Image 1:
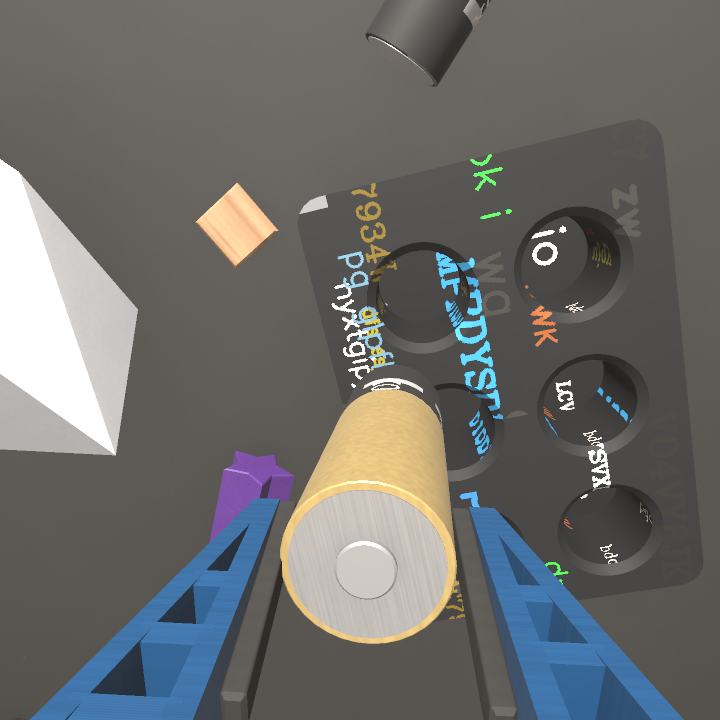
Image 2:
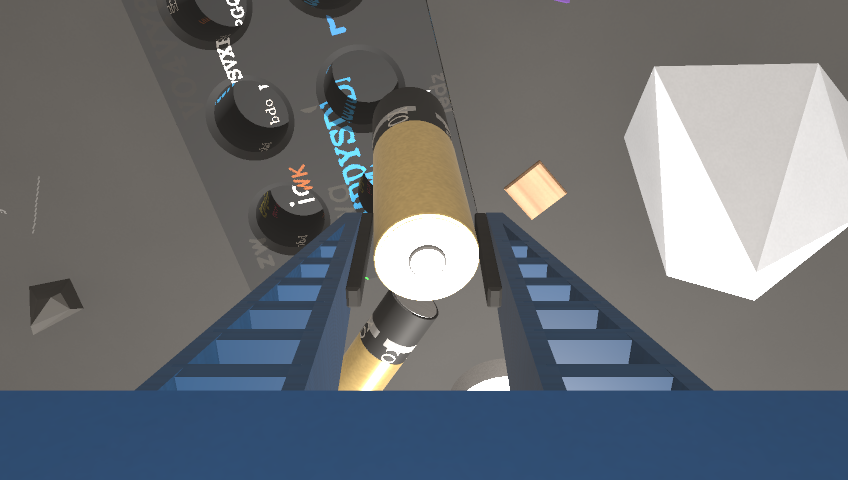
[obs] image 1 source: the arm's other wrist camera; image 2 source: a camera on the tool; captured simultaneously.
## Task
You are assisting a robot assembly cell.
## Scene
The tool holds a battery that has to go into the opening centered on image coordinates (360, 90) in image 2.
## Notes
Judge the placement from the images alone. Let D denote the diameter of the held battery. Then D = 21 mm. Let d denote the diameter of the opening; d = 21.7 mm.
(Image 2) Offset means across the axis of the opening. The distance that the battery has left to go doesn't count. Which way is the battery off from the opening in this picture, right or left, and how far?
Right, 14.7 mm
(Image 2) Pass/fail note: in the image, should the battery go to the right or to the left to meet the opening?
To the left
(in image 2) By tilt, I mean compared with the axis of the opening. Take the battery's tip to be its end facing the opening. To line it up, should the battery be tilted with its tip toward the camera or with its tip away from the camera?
Tilt it 4.7° with its tip away from the camera.
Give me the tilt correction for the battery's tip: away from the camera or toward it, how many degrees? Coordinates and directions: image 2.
Away from the camera, 4.7°
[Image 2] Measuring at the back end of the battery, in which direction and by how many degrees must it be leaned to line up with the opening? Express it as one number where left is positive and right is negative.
+3.4°
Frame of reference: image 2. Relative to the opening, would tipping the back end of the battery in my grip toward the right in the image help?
No
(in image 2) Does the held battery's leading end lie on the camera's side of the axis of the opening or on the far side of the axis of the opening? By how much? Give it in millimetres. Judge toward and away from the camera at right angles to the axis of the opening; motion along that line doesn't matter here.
Far side, 5.9 mm
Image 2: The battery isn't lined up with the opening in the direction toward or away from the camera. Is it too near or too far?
Too far
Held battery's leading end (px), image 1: x=394, y=408
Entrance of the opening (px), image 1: x=450, y=433
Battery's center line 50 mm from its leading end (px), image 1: x=379, y=496
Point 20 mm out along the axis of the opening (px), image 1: x=458, y=470
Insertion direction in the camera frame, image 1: [0.07, -0.27, 0.96]
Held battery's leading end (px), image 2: x=409, y=121
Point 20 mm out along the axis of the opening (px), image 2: x=355, y=110
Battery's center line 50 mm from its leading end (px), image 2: x=420, y=209
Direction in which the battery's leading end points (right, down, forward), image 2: [-0.07, -0.54, 0.84]
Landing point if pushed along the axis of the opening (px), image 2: x=409, y=116
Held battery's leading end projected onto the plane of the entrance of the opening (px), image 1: x=394, y=400
